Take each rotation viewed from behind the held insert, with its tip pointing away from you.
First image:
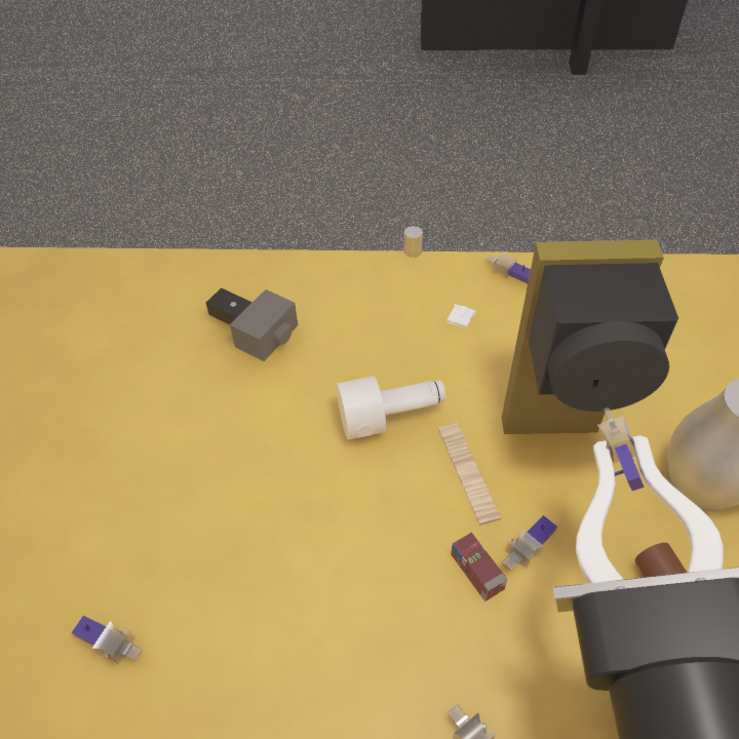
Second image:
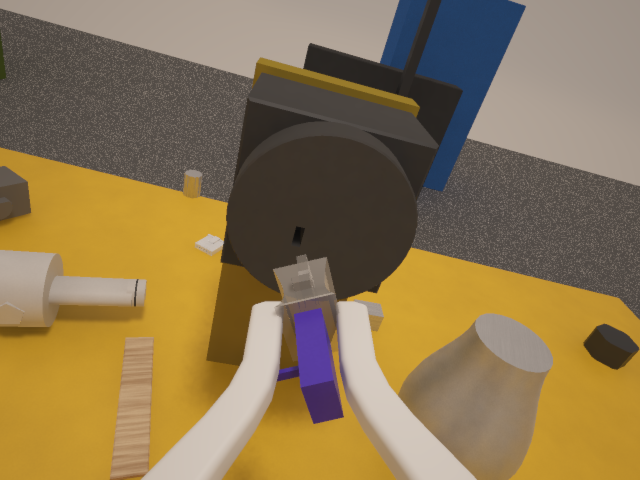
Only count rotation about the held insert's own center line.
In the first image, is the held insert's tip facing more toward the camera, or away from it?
Away
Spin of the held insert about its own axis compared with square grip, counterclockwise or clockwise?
Counterclockwise
